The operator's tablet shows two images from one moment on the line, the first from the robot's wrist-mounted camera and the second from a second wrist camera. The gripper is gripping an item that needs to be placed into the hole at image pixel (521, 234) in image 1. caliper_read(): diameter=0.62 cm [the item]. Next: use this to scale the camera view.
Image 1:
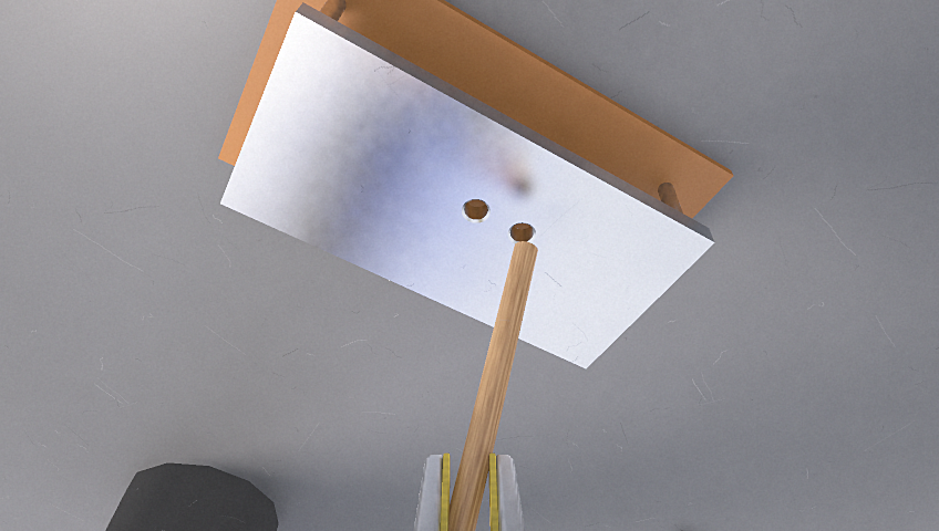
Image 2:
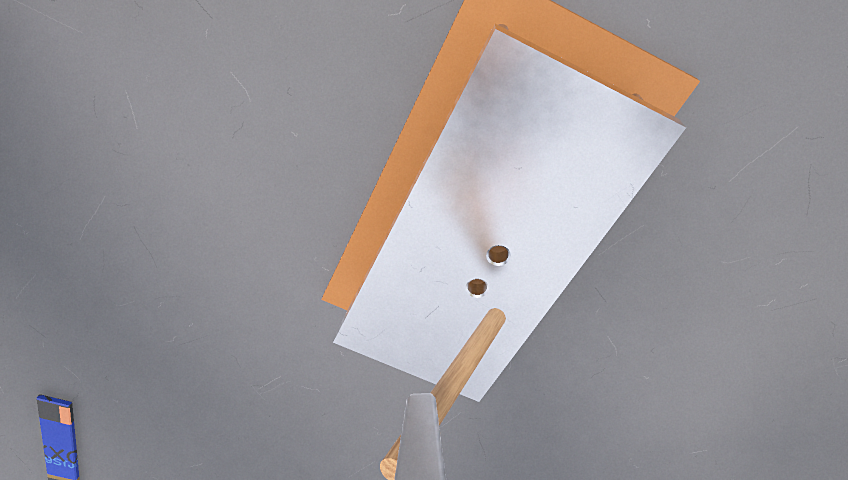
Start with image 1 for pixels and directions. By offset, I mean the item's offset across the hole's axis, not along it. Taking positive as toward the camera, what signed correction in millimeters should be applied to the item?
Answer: -6 mm

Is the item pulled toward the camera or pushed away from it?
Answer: pulled

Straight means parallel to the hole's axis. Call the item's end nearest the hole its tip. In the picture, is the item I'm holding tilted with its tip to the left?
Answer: No

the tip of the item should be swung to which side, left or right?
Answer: left

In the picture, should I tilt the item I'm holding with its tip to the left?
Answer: Yes

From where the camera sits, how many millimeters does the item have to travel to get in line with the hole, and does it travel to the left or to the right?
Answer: 1 mm, to the left

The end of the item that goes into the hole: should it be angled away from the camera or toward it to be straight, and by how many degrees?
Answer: Away from the camera, 17°

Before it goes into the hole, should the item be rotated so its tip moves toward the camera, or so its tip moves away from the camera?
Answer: It should be rotated so its tip moves away from the camera.

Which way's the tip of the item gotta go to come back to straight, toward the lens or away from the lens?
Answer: Away
